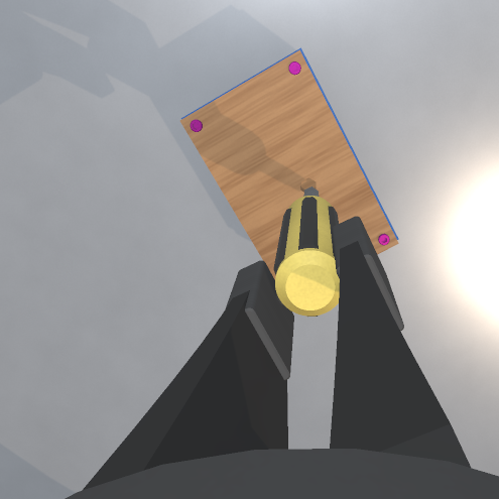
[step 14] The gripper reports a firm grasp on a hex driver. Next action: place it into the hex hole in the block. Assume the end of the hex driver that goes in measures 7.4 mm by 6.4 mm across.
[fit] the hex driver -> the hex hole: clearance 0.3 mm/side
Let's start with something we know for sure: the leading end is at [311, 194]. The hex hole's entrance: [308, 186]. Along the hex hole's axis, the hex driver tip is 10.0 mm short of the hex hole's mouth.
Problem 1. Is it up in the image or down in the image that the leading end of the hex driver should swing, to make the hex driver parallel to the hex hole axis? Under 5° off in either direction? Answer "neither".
neither
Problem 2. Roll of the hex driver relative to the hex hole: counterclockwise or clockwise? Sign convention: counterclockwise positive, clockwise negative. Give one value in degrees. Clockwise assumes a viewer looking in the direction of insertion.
-2.8
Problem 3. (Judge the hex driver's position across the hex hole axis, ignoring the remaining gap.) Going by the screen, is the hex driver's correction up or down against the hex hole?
The correction is up on the screen.
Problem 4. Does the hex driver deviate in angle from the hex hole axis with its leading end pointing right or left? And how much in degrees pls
Right, 0.3°
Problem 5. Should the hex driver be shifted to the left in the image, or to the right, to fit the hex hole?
It should be shifted to the left.
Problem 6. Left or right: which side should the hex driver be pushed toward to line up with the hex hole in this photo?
left
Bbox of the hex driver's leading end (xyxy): [304, 187, 317, 200]
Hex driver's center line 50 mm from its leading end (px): [310, 222]
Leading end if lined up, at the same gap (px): [308, 190]
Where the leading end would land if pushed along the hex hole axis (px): [311, 190]
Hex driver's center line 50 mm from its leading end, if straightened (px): [311, 218]
